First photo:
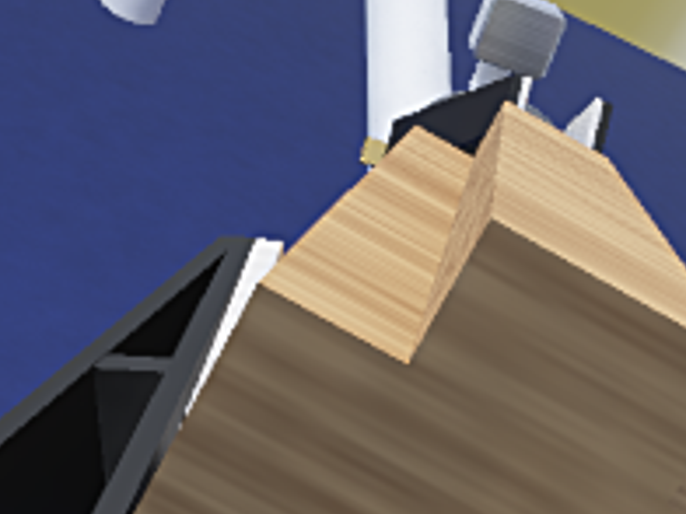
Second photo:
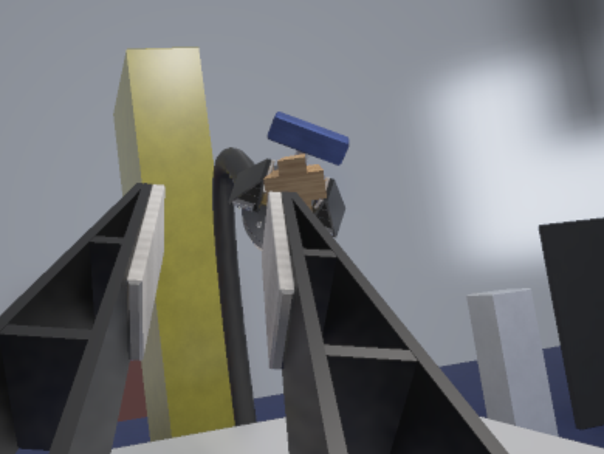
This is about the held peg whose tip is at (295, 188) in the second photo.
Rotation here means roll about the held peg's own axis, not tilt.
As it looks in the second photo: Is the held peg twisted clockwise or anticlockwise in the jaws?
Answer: Anticlockwise
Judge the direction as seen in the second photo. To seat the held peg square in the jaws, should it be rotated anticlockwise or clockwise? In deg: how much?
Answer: 26° clockwise
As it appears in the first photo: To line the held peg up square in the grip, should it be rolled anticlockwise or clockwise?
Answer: Anticlockwise
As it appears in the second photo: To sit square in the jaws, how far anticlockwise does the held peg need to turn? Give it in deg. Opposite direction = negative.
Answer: -26
